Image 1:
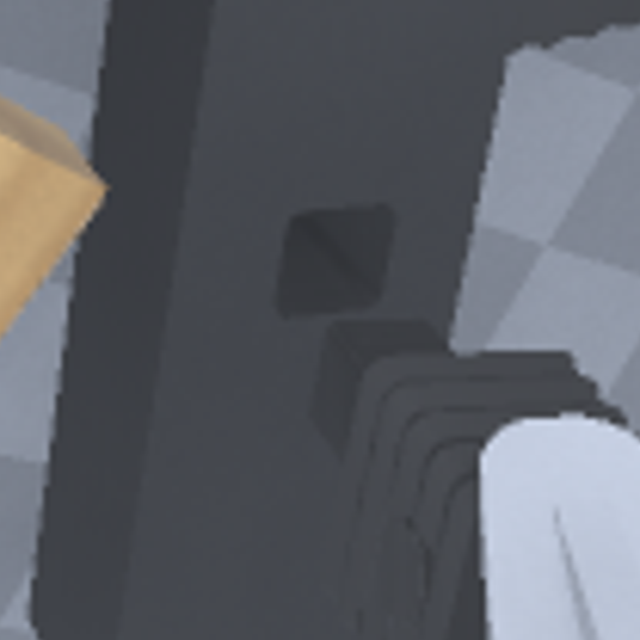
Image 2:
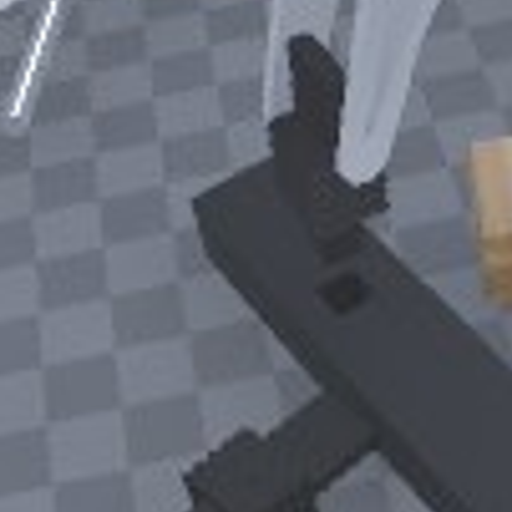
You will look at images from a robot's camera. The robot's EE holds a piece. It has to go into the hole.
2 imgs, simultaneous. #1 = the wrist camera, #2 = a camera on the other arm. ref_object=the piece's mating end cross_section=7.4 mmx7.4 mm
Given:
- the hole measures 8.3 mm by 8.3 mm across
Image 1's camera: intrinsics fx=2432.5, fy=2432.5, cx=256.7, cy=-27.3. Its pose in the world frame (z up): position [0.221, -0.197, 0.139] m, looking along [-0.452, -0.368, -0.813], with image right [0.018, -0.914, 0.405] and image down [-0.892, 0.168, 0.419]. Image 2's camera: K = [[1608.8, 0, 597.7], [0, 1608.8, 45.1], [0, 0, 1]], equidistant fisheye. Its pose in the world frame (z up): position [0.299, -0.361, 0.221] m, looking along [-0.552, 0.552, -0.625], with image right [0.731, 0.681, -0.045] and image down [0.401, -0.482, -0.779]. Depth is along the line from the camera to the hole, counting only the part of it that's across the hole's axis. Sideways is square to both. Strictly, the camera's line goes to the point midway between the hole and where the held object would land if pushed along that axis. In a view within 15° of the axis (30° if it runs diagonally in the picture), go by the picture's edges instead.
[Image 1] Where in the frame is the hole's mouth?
(335, 261)
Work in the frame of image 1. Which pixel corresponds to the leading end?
(367, 367)
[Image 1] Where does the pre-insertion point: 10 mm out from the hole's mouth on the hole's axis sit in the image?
(402, 342)
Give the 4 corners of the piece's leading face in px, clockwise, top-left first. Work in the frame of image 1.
(325, 318), (430, 315), (408, 414), (304, 419)
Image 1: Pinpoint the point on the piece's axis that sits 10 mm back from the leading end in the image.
(431, 452)
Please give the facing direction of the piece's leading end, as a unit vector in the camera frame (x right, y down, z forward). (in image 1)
[-0.35, -0.38, 0.86]
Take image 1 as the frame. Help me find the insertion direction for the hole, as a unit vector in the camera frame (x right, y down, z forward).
[-0.40, -0.42, 0.81]
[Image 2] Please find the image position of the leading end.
(336, 246)
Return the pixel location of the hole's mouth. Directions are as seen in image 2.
(346, 292)
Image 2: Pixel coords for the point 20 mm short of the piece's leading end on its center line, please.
(327, 161)
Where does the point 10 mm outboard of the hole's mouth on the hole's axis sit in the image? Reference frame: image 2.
(337, 252)
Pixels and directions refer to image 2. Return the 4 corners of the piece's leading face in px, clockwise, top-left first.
(307, 242), (344, 225), (366, 250), (328, 267)
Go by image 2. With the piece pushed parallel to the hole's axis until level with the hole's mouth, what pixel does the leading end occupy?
(344, 280)
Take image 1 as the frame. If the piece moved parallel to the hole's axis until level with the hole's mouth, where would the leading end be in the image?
(311, 297)
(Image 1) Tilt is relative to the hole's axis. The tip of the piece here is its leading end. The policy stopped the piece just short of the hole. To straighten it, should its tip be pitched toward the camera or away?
Its tip should be pitched toward the camera.
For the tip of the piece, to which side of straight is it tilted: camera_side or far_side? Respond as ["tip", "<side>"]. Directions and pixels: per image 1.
["tip", "far_side"]
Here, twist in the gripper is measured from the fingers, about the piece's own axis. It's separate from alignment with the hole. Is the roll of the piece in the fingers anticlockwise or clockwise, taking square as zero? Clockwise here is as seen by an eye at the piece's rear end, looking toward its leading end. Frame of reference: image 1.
clockwise
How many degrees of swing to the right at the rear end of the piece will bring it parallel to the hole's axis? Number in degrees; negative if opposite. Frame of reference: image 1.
1
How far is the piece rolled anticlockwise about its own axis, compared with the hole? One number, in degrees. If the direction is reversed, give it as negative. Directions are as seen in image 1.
-3
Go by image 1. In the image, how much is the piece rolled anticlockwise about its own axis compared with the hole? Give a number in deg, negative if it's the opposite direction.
-3
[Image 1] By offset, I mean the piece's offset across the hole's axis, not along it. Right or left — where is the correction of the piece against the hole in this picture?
Right
